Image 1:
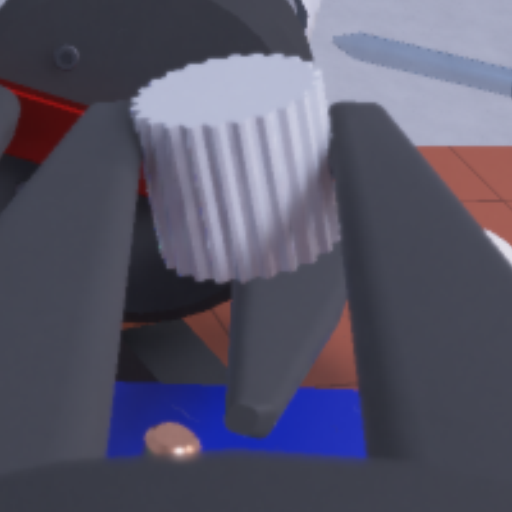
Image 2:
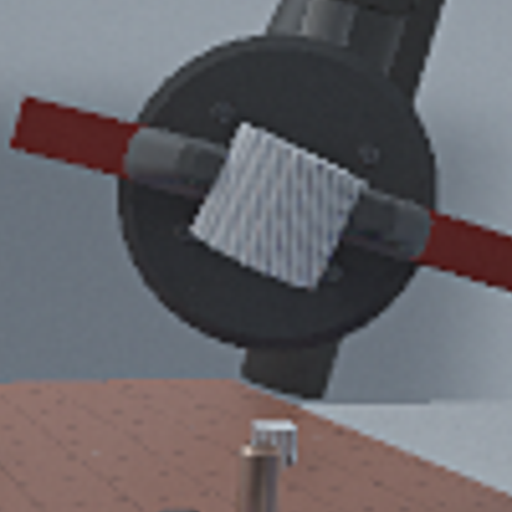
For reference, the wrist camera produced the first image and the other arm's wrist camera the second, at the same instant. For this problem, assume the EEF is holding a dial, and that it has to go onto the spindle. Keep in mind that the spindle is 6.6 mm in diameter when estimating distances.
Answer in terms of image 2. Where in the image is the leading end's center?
(253, 258)

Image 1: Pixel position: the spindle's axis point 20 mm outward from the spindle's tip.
(212, 293)

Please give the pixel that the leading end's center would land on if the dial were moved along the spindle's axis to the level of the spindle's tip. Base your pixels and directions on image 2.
(243, 444)

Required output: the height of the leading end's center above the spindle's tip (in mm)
28 mm

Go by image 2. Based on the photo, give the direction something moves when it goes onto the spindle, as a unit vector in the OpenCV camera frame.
[-0.07, 0.97, 0.25]

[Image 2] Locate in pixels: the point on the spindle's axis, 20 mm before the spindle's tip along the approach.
(267, 314)

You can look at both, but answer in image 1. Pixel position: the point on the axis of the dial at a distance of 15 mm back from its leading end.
(229, 110)

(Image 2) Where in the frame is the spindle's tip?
(260, 445)

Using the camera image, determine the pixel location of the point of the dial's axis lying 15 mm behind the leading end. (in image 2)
(297, 168)

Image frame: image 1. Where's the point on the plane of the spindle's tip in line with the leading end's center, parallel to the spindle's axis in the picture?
(196, 441)

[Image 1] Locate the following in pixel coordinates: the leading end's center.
(252, 237)

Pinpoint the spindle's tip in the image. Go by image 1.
(174, 435)

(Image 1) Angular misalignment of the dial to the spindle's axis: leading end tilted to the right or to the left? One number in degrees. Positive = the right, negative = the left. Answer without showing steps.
23
